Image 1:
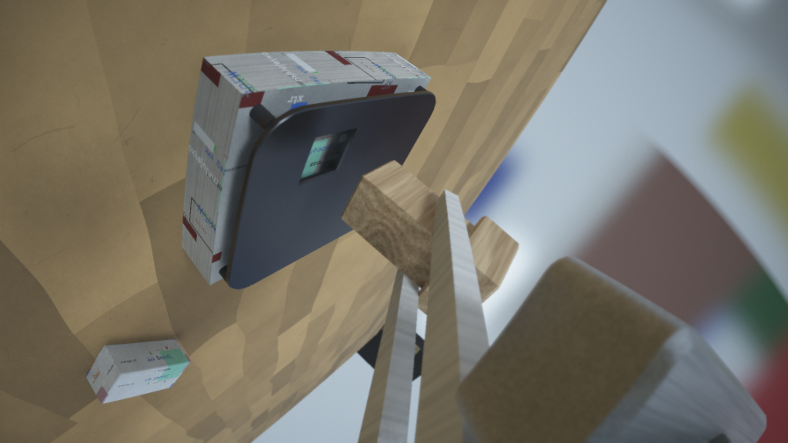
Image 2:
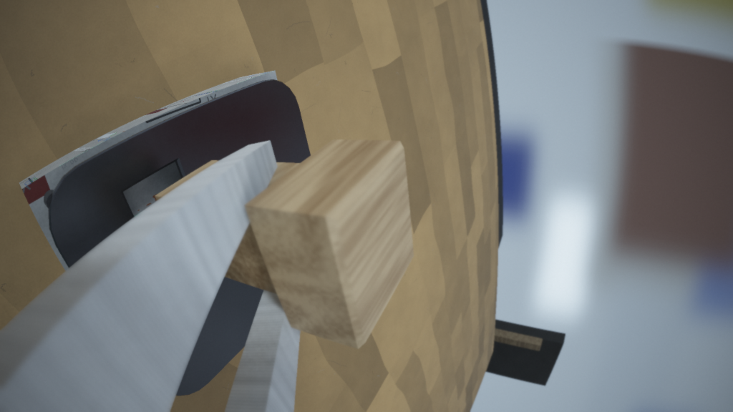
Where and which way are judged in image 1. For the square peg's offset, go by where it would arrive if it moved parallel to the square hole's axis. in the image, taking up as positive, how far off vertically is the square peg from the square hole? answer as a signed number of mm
+1.1 mm
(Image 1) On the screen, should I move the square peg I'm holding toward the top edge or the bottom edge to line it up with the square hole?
bottom
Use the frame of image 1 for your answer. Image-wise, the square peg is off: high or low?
High
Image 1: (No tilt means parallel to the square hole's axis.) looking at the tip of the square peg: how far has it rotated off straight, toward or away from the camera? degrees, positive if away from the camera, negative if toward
-5°
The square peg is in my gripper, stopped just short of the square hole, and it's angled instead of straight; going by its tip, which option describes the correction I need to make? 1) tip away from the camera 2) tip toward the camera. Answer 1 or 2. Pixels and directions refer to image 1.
1
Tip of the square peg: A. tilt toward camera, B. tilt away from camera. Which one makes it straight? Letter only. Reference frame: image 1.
B
